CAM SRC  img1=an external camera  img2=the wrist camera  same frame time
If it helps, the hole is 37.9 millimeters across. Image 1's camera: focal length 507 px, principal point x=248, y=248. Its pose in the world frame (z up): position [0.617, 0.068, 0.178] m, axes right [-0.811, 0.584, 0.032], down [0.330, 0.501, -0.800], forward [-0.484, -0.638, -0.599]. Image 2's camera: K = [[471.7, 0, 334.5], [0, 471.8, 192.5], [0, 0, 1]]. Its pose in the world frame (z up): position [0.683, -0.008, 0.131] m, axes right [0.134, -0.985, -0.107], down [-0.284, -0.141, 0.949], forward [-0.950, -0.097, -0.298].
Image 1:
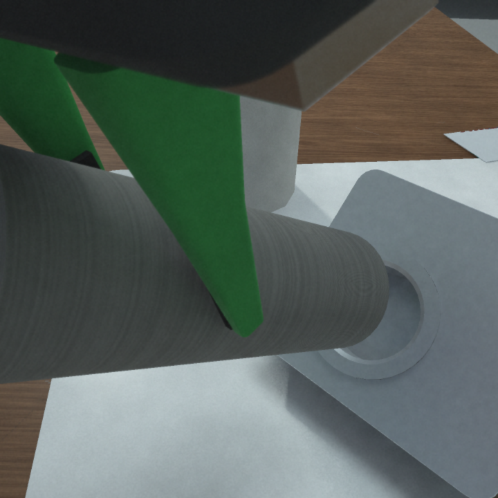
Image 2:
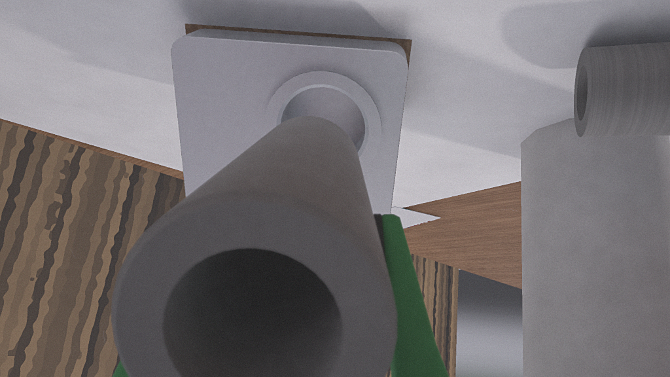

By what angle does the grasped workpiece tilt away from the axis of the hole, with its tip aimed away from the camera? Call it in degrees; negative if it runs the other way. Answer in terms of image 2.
14
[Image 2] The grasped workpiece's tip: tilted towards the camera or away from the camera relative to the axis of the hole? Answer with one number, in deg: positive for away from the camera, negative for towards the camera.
14
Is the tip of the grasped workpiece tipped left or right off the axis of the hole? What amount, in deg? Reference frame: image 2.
0 degrees
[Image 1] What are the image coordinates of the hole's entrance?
x=369, y=310
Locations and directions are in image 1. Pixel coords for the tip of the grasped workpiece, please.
x=334, y=288
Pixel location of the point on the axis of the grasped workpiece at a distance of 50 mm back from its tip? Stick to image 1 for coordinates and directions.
x=230, y=281
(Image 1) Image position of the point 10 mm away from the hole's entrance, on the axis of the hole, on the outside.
x=361, y=305
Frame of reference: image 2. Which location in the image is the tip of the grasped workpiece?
x=308, y=167
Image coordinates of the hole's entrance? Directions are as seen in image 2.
x=322, y=130
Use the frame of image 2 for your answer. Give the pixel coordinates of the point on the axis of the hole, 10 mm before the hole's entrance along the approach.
x=319, y=138
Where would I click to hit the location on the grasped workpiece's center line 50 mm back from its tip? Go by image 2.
x=296, y=203
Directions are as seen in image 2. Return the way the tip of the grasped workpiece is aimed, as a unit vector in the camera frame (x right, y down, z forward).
[0.01, -0.24, 0.97]
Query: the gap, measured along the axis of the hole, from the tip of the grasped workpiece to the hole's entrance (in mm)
41 mm
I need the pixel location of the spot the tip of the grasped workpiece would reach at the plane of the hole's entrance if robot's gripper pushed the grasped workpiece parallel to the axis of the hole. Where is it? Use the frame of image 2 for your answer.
x=321, y=130
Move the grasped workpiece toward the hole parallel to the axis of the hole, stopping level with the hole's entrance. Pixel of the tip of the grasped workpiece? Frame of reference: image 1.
x=369, y=310
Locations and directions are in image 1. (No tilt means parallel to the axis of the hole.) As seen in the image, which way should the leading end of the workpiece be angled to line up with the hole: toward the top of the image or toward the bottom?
bottom
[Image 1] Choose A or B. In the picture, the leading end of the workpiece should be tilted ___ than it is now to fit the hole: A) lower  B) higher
A
